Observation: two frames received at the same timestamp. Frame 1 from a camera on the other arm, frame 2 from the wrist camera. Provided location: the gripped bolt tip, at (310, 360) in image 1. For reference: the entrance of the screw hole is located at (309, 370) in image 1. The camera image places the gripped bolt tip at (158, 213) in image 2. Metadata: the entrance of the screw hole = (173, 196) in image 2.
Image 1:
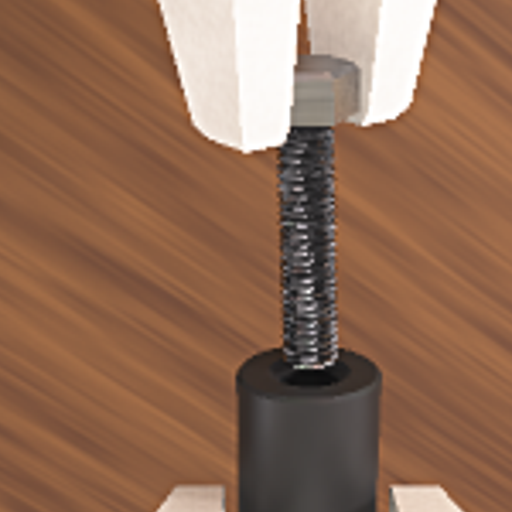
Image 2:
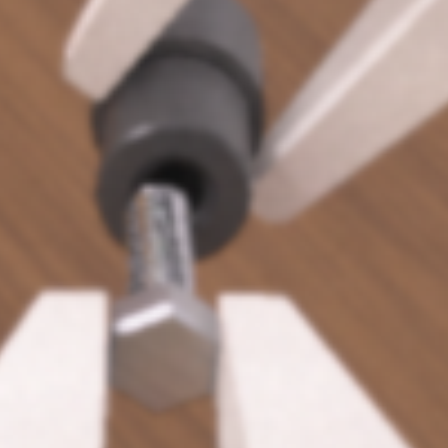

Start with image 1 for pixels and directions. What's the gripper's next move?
Move the gripped bolt 0.0018 m nearer to the camera. Then slide it straight in.
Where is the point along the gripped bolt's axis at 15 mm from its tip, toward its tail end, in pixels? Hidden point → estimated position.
(306, 196)
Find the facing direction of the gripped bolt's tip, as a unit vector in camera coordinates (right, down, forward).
[0.03, 0.87, 0.49]
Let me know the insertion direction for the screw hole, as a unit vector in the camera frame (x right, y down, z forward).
[0.00, 0.88, 0.47]
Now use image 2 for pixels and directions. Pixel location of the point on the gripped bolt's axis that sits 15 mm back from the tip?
(160, 294)
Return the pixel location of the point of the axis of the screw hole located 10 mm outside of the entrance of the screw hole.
(170, 248)
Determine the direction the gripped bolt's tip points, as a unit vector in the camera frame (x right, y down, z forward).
[0.02, -0.44, 0.90]
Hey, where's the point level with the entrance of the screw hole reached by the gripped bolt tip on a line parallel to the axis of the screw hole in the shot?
(158, 212)
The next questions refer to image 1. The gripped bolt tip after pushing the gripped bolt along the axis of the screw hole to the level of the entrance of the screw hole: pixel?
(310, 362)
